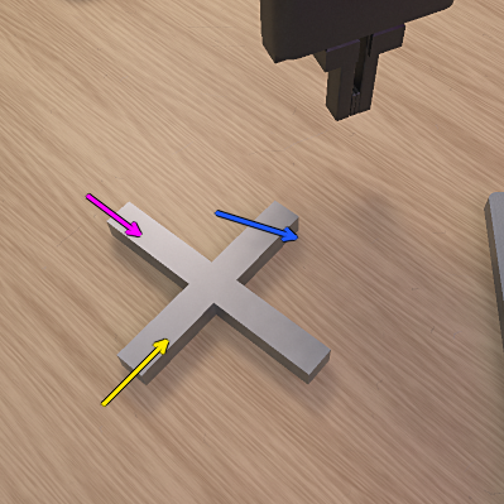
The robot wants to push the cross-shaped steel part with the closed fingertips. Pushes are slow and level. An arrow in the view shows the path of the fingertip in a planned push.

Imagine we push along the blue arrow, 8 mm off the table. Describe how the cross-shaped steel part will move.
It slides, and turns clockwise by about 20° (seen from above).
